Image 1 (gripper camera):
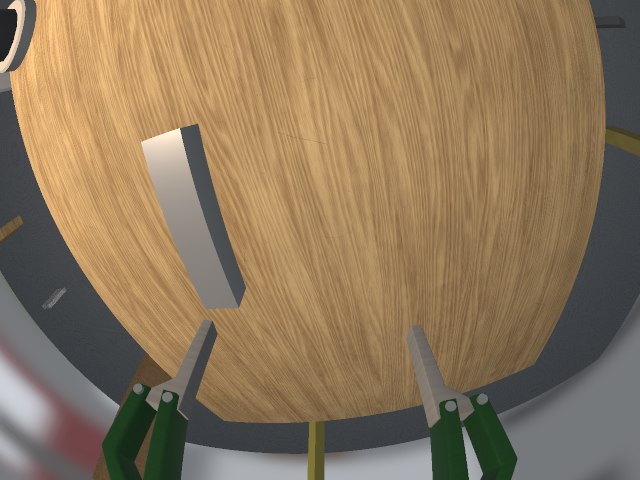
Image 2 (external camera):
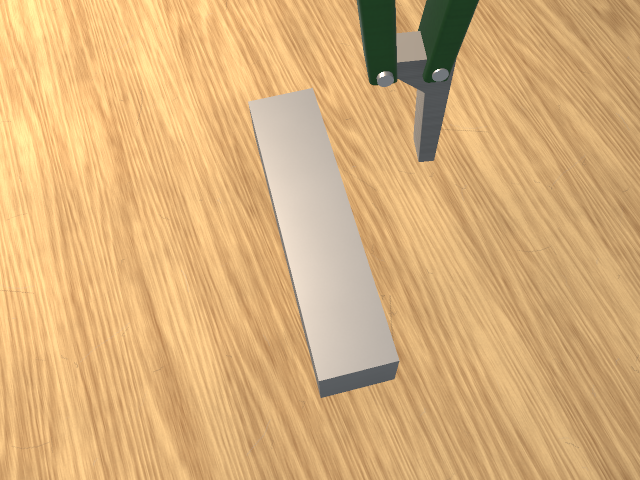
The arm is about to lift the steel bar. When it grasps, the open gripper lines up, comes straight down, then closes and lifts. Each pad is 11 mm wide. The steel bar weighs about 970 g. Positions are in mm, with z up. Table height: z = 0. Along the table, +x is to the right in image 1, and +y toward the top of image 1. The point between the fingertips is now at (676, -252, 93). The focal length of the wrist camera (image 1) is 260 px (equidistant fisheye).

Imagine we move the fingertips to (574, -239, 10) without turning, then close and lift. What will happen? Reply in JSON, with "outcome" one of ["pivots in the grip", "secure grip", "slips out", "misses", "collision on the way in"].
{"outcome": "secure grip"}
